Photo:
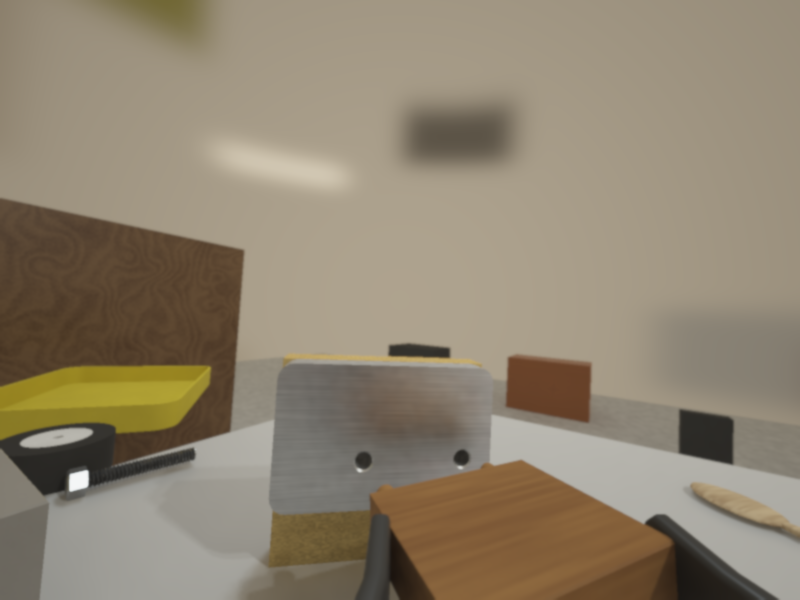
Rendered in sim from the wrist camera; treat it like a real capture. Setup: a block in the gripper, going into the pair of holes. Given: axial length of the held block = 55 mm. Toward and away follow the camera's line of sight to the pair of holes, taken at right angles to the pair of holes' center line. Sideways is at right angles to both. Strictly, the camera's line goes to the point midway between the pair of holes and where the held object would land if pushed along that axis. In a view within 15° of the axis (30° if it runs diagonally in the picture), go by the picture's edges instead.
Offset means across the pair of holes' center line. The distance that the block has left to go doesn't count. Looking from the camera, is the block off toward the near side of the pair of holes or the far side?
Far side
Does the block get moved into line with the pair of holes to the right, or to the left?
left
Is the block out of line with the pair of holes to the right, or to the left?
right
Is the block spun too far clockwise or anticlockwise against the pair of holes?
anticlockwise
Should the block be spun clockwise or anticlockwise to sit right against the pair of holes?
clockwise
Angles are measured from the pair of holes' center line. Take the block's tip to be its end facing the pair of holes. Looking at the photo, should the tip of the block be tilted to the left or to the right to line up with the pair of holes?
To the right.
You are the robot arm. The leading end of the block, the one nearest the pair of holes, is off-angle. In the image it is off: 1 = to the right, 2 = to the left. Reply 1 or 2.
2
